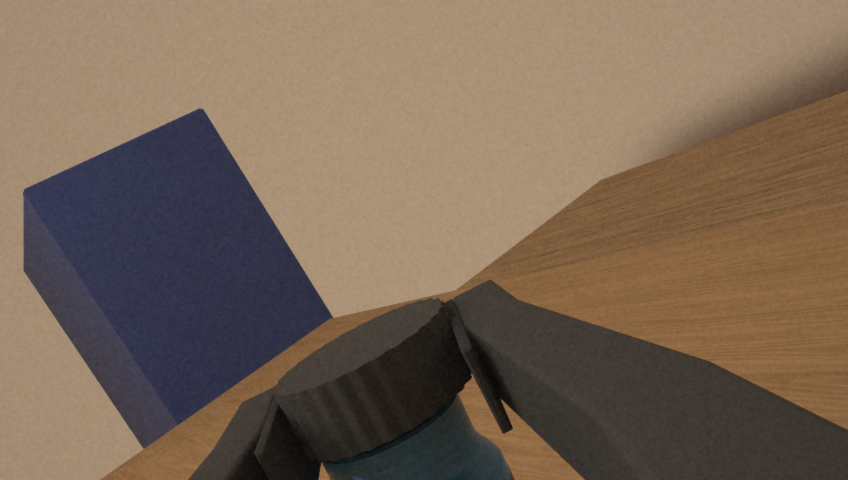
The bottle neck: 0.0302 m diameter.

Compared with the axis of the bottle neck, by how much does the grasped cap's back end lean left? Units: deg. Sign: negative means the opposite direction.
2

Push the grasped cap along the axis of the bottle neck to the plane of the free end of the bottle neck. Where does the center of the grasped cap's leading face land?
[395, 416]

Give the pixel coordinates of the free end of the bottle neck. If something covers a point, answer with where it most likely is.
[386, 418]

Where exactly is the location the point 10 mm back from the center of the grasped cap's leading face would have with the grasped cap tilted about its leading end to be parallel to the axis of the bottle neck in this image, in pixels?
[369, 360]

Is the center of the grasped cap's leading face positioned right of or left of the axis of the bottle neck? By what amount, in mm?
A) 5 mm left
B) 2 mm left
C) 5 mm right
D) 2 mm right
D

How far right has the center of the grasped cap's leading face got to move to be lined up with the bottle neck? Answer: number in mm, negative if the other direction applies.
-2

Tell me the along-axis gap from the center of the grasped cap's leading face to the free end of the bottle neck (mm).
2 mm

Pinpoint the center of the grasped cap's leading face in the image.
[390, 405]

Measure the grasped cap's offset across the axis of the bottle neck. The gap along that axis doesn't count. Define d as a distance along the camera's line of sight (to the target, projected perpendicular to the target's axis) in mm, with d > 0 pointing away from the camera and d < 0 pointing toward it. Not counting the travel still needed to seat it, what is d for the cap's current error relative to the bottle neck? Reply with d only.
-1

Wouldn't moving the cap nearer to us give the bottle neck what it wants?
No

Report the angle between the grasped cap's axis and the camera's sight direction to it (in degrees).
73°

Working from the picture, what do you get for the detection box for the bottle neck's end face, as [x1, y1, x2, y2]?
[321, 382, 452, 459]

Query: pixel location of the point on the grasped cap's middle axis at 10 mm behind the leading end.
[367, 361]

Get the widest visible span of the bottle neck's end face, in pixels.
146 px

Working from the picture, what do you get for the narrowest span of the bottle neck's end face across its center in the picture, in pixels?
43 px

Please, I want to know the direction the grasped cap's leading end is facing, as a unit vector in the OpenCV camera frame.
[0.45, 0.89, 0.11]

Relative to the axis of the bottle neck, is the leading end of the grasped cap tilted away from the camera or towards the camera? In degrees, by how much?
0°

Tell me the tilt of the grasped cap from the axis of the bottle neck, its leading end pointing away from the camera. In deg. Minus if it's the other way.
0

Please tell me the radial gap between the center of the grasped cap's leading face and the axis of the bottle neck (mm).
2 mm
